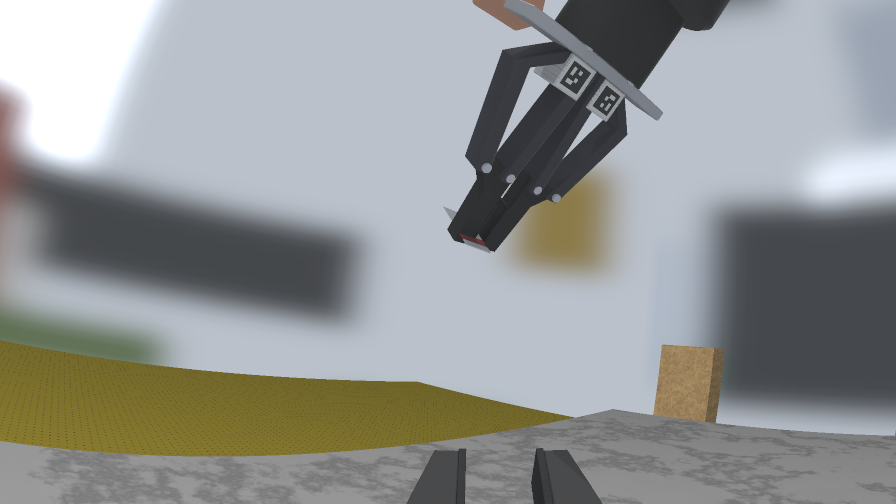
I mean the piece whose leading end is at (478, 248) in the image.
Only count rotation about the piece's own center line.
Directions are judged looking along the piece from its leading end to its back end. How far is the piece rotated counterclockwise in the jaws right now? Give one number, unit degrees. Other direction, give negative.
-4.0
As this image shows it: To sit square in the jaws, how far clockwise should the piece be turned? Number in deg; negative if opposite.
-4.0
